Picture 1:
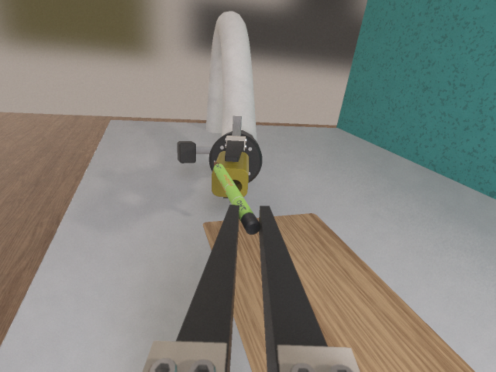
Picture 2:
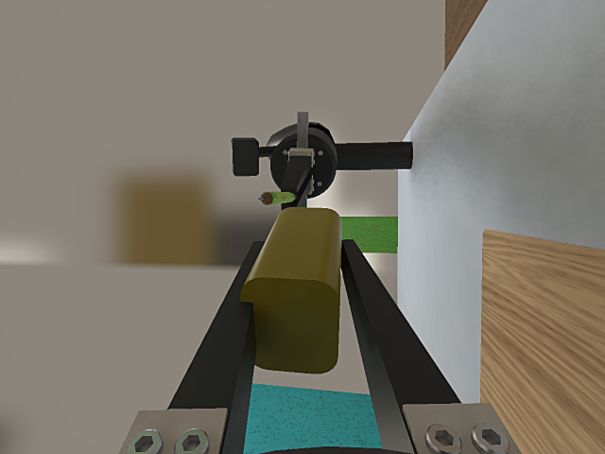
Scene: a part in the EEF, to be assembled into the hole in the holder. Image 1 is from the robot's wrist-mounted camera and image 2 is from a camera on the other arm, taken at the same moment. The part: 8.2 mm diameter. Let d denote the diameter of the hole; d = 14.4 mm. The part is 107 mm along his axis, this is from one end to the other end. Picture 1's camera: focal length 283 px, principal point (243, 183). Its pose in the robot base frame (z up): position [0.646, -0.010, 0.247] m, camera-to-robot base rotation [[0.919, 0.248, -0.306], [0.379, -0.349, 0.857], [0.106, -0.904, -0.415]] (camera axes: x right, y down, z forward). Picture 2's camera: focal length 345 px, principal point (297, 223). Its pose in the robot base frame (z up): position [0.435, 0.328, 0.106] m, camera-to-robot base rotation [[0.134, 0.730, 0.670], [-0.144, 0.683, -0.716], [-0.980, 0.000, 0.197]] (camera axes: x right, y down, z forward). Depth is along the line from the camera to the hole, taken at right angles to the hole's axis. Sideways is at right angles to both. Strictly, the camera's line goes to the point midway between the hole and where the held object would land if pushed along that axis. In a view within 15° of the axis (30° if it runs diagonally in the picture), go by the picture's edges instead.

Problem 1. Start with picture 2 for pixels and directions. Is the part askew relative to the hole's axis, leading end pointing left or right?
left
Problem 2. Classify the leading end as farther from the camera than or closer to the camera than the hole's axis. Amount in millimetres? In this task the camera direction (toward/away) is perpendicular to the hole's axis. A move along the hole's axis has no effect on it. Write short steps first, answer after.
Picture 2: leading end at (259, 198), hole at (316, 251)
Picture 1: leading end at (214, 161), hole at (234, 186)
Let g be the gap along the axis, d the offset away from picture 2's camera, and s the offset to the right in picture 2
s ≈ -37.1 mm
In picture 2 it looks 22.7 mm out along the axis: 0.46 g - 0.86 d - 0.22 s = 22.7
In picture 1 it looks -19.5 mm across the axis (right is positive): 0.89 d + 0.46 s = -19.5
Solving: g = 26.5 mm, d = -2.7 mm
Final answer: closer, 2.7 mm
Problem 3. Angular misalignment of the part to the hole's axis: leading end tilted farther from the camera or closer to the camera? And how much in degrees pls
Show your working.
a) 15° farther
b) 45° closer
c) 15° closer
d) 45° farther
Leading end at (259, 198)
50 mm back along its center line: (277, 197)
If it were straight, that would be at (276, 175)
The difference has a component of 18.6 px farther from the camera
At about 1.4 px/mm, that's 18.6 / 1.4 = 13.3 mm
Its rear end leans asin(13.3 / 50) = 15° that way, so its leading end points closer to the camera
Final answer: c
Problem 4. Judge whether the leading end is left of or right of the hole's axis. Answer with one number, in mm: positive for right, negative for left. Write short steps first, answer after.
Leading end at (259, 198), hole at (316, 251)
Gap along the axis ≈ 26.9 mm
Pushed straight in, it lands at (245, 216)
Its miss has a component of 78.8 px left
Scale that way ≈ 2.12 px/mm
Offset = 78.8 / 2.12 = 37.2 mm
Final answer: -37.2
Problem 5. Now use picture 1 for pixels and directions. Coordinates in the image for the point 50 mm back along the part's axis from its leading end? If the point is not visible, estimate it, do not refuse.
(227, 184)
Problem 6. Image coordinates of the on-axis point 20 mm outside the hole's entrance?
(233, 195)
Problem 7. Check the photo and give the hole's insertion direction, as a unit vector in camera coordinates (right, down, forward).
[0.02, -0.36, 0.93]
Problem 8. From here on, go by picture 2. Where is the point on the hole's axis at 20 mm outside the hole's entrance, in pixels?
(319, 234)
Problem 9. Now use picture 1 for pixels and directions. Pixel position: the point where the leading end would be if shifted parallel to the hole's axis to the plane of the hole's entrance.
(217, 152)
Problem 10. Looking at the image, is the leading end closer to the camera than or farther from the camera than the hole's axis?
closer
